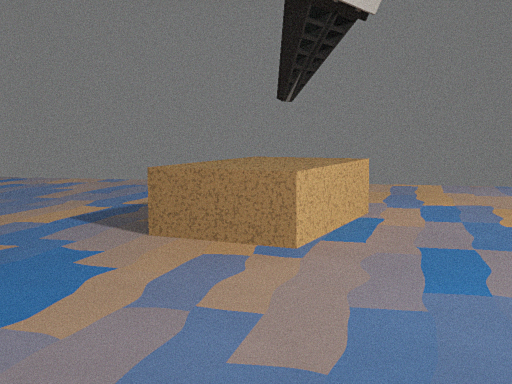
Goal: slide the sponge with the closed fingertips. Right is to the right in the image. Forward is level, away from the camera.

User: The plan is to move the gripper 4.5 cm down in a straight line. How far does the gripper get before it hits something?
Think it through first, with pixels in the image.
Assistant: Path of the gripper's tip: (284, 100) to (284, 167)
Height above the table: 6.3 cm to 1.7 cm
Nothing is in the way.
Answer: All the way
